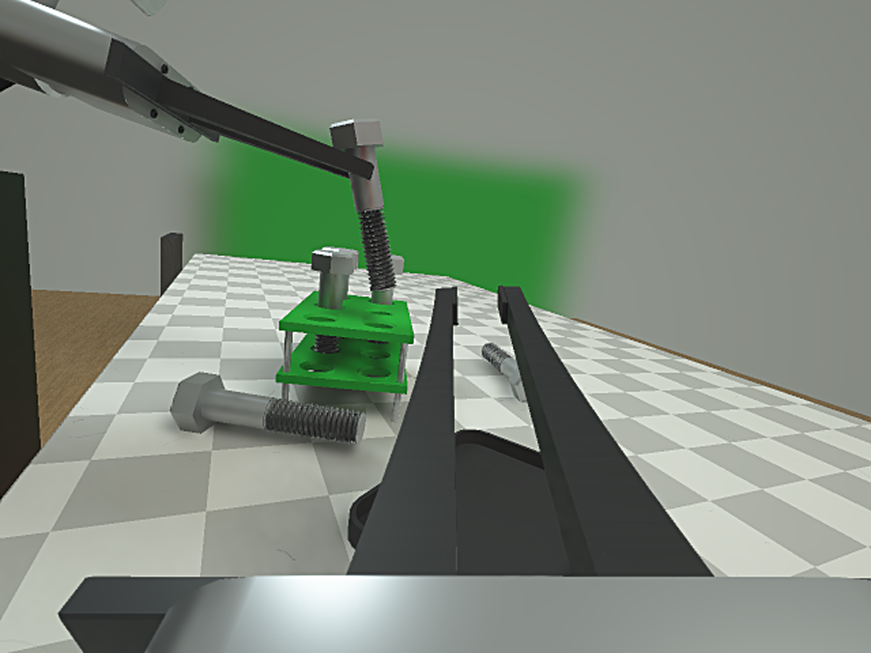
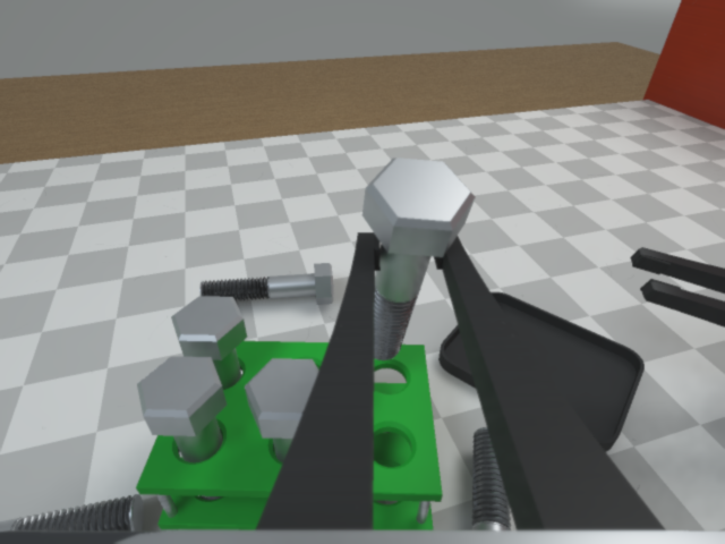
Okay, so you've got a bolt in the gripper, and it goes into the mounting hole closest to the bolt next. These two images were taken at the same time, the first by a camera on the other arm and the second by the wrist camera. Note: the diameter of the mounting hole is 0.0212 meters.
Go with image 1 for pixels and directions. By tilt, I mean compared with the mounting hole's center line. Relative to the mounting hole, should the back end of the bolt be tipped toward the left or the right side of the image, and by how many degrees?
Toward the right side, 16 degrees
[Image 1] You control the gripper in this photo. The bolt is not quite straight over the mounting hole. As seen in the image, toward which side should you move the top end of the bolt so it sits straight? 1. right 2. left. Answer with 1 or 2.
1
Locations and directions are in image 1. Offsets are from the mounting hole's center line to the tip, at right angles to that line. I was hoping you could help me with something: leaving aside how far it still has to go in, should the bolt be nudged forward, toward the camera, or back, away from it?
forward
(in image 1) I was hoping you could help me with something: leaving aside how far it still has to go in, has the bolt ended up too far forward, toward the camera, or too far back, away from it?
back
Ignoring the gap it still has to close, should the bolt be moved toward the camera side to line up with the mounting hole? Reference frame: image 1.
Yes
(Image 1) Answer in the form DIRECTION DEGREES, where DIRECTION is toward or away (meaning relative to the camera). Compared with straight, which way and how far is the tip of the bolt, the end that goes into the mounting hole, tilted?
away 4
